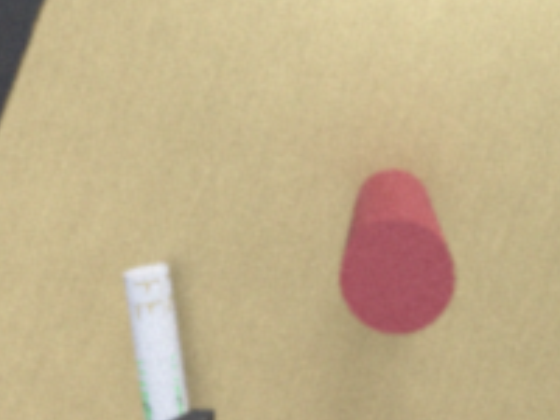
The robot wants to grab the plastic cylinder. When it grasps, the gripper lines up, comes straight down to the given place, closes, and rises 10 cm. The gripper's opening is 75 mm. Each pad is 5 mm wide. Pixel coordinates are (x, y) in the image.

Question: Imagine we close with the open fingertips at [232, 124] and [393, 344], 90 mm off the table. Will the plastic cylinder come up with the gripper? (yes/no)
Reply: no
